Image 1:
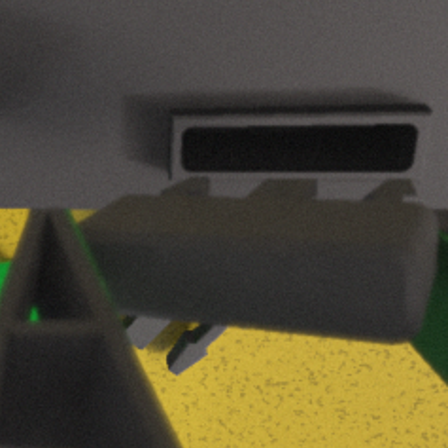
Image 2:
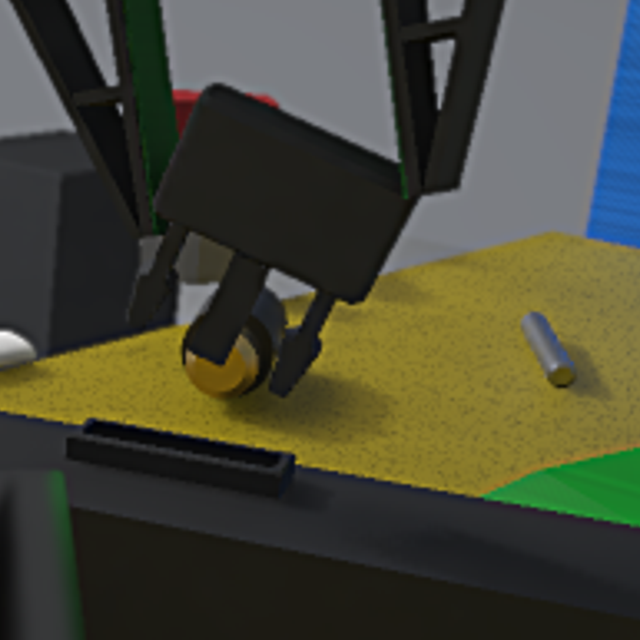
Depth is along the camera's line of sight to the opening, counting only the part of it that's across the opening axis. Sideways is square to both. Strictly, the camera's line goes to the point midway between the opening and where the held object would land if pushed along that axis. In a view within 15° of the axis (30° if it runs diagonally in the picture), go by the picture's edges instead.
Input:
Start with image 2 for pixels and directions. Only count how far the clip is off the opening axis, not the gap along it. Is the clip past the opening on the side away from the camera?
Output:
Yes

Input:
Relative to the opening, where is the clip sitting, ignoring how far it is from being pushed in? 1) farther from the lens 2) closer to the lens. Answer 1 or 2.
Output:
1

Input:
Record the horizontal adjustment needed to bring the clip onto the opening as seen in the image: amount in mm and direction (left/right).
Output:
2.5 mm left

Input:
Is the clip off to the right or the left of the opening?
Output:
It's off to the right.

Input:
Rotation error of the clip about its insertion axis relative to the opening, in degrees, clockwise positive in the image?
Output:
-5.3

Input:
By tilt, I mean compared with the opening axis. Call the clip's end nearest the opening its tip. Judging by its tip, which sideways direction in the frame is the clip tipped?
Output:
Left

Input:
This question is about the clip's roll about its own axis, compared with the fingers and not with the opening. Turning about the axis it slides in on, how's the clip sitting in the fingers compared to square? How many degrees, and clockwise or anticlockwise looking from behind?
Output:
8.1 degrees anticlockwise

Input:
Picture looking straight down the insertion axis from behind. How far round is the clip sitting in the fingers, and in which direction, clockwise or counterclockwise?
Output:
8.1° counterclockwise

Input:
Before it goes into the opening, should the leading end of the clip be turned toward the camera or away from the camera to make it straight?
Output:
toward

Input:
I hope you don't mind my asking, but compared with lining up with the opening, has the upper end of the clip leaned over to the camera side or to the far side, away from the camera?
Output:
Camera side
